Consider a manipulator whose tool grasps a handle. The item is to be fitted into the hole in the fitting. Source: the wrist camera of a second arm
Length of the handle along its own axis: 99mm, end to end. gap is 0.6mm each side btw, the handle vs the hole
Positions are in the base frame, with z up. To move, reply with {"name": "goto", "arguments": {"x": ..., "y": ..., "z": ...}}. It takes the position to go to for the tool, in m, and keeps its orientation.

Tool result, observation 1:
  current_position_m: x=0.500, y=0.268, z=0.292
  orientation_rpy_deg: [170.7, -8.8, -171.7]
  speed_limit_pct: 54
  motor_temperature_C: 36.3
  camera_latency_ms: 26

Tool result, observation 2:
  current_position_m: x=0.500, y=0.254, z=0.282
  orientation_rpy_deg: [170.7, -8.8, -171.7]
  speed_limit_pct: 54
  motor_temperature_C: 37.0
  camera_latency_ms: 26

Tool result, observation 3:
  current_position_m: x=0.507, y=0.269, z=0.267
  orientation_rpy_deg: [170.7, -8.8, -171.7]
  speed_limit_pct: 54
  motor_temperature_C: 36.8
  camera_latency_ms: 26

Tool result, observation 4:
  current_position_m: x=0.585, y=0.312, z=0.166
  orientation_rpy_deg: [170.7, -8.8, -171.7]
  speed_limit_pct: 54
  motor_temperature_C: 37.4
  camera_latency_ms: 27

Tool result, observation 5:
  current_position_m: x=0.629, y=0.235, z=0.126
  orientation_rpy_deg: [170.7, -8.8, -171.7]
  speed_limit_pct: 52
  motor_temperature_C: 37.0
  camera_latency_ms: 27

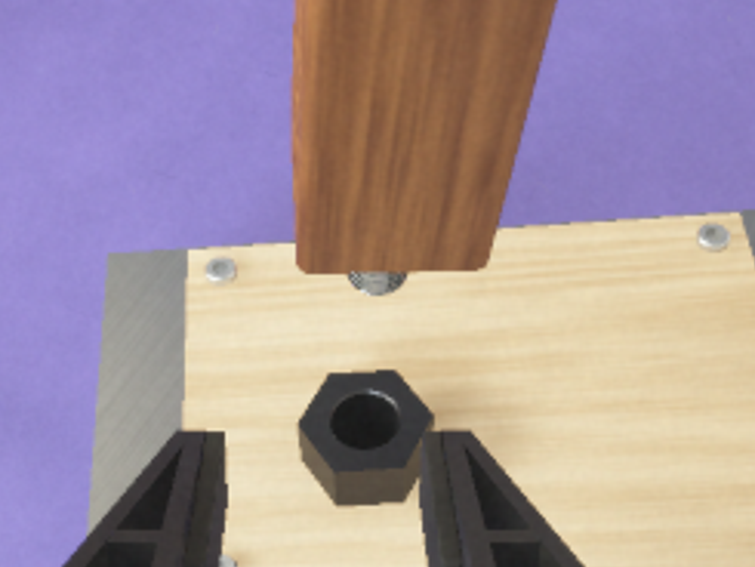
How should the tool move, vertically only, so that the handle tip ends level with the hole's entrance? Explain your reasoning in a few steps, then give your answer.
Now at x=0.629, y=0.235, z=0.126
Move by x=0.000, y=0.000, z=-0.026
x: 0.629 + 0.000 = 0.629
y: 0.235 + 0.000 = 0.235
z: 0.126 - 0.026 = 0.100
Answer: {"name": "goto", "arguments": {"x": 0.629, "y": 0.235, "z": 0.100}}
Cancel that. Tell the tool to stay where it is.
{"name": "goto", "arguments": {"x": 0.629, "y": 0.235, "z": 0.126}}
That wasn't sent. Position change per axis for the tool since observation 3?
x=0.122, y=-0.034, z=-0.141
